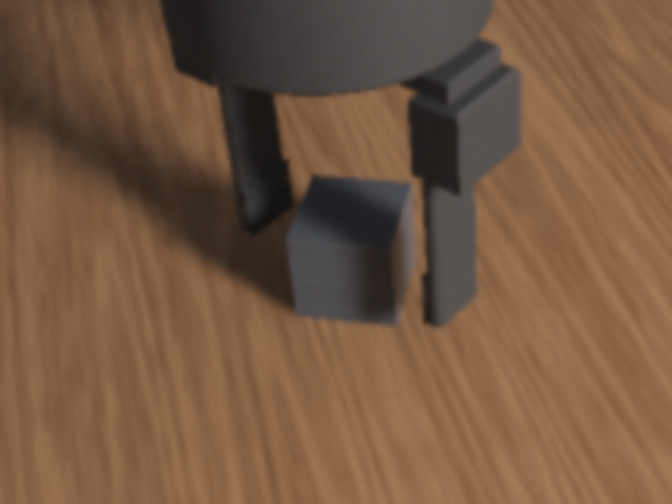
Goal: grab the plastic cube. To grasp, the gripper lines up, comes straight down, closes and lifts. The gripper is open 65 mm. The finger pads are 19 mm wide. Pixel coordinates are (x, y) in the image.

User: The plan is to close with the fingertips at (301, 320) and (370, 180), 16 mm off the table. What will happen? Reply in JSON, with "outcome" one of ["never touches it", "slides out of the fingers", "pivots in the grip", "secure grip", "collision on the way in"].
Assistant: {"outcome": "secure grip"}
